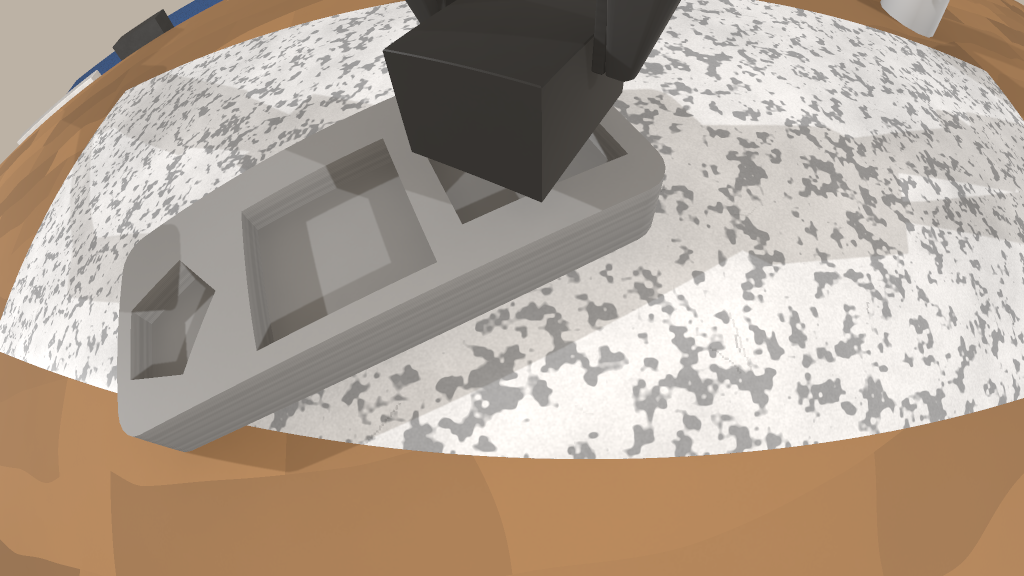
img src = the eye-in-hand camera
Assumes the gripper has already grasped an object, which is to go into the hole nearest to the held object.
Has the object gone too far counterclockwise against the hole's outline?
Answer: Yes
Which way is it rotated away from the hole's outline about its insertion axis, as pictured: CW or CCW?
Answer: CCW
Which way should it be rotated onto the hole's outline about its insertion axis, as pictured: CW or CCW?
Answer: CW
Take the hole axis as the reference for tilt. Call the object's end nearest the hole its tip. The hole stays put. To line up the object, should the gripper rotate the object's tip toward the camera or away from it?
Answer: Rotate the tip 1.6° away from the camera.
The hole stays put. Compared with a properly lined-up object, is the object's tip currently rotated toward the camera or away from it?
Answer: The tip is rotated 1.6° toward the camera.
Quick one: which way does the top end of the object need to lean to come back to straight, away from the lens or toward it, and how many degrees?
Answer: Toward the lens, 1.6°
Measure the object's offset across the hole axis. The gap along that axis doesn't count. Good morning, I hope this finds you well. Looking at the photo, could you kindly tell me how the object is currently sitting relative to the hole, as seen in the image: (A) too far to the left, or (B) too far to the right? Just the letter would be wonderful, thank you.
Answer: B
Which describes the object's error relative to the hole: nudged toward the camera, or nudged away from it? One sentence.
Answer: It's nudged toward the camera.
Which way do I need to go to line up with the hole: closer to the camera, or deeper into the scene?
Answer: Deeper into the scene.
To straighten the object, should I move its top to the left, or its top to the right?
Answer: Top to the left
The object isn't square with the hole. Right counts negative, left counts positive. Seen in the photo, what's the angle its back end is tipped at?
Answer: -3.0°
